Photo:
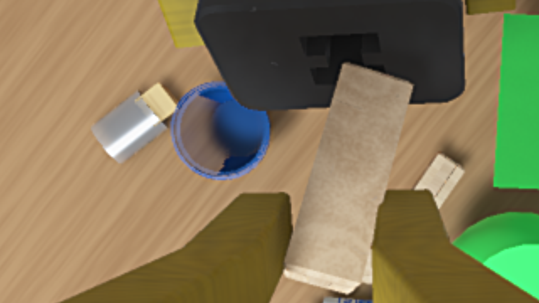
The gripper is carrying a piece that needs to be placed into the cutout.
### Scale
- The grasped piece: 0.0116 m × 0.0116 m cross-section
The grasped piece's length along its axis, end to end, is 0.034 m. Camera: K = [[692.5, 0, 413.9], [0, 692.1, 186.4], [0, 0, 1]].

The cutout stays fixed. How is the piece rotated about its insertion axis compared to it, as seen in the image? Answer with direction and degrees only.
clockwise 18 degrees
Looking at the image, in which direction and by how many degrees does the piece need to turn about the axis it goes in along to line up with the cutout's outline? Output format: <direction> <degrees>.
counterclockwise 18
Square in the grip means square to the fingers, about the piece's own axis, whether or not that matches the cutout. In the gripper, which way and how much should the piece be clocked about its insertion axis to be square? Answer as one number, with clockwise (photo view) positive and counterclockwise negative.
-12°
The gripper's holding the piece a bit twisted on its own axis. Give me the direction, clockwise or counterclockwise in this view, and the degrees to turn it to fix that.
Counterclockwise, 12°
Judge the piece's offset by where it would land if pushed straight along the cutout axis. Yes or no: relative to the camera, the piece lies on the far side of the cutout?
No
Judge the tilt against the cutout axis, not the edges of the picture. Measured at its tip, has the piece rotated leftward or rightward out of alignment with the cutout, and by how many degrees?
Rightward, 12°
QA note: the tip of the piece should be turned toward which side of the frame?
Left
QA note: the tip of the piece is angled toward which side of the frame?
Right
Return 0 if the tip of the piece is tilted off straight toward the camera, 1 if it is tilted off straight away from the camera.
0
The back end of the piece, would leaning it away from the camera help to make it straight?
No
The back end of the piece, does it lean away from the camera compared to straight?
Yes
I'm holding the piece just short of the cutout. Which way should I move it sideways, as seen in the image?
Left.
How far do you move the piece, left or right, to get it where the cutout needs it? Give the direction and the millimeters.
5.3 mm left
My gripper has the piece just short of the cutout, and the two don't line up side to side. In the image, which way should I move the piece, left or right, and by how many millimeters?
Left, 5.3 mm
